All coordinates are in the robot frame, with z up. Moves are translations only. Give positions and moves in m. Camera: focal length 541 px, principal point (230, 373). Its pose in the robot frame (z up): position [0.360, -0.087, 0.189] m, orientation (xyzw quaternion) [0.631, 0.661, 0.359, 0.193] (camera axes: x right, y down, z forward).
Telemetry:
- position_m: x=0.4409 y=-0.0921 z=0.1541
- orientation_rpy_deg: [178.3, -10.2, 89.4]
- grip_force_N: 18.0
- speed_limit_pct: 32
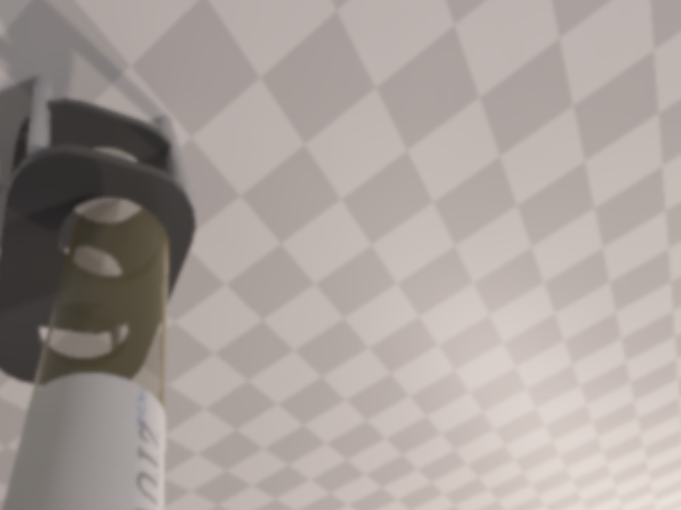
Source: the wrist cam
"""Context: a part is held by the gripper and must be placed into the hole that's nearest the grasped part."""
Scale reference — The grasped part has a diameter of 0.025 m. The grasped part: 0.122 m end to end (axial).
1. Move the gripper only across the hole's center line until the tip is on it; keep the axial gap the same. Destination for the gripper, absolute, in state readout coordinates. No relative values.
x=0.4462 y=-0.0945 z=0.1541

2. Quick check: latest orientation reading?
[178.3, -10.2, 89.4]

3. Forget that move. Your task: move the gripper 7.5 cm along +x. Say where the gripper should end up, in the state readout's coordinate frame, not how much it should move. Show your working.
Now at x=0.4409 y=-0.0921 z=0.1541
Move by x=0.0750 y=0.0000 z=0.0000
x: 0.4409 + 0.0750 = 0.5159
y: -0.0921 + 0.0000 = -0.0921
z: 0.1541 + 0.0000 = 0.1541
Answer: x=0.5159 y=-0.0921 z=0.1541
